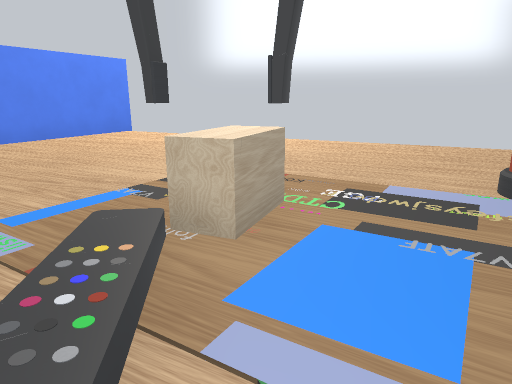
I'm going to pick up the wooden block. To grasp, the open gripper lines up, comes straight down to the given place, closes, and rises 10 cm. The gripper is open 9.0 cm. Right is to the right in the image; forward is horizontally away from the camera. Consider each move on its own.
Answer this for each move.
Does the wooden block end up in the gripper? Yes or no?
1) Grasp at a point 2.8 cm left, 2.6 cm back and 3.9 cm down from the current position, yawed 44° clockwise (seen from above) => No
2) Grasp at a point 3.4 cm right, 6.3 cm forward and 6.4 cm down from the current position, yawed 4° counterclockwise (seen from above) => No
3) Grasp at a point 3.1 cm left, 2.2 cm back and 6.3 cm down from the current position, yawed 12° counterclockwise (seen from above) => No
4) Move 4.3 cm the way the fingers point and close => Yes
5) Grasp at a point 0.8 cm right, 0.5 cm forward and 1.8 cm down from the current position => No
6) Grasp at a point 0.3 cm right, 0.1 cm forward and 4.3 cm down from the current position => Yes
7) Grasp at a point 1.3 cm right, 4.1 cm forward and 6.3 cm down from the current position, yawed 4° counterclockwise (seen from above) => Yes
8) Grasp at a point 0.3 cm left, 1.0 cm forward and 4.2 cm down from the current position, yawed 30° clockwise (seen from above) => No
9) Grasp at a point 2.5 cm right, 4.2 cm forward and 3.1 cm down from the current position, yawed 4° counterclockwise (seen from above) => Yes
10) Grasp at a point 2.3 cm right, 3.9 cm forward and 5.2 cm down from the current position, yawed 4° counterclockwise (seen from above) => Yes
